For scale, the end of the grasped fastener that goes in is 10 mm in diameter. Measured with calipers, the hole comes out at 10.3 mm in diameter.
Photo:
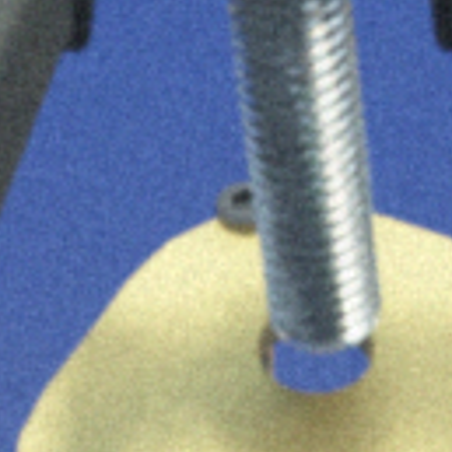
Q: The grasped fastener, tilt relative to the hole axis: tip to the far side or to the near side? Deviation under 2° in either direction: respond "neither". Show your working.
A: Tip at (325, 313)
30 mm back along its center line: (292, 25)
If it were straight, that would be at (331, 30)
The difference has a component of 5.8 px to the far side
At about 7.82 px/mm, that's 5.8 / 7.82 = 0.7 mm
Its back end leans asin(0.7 / 30) = 1° that way, so its tip points to the near side
Answer: neither
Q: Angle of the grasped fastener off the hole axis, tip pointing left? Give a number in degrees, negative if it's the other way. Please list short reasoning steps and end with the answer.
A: Tip at (325, 313)
30 mm back along its center line: (292, 25)
If it were straight, that would be at (331, 30)
The difference has a component of 39.5 px left
At about 12.68 px/mm, that's 39.5 / 12.68 = 3.1 mm
Its back end leans asin(3.1 / 30) = 6° that way, so its tip points right
Answer: -6
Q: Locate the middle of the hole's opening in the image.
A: (315, 346)
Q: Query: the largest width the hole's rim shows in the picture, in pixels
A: 118 px
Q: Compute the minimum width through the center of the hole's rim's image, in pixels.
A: 89 px
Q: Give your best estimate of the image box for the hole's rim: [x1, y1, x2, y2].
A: [256, 303, 374, 392]
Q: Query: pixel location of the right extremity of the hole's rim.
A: (374, 348)
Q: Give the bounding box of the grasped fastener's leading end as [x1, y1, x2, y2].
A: [270, 273, 381, 354]
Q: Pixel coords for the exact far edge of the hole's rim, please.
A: (316, 303)
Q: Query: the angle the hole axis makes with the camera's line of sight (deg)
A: 44°
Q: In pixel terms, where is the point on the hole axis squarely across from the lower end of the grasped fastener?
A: (316, 313)
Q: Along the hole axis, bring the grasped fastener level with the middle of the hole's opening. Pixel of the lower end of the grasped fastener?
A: (325, 346)
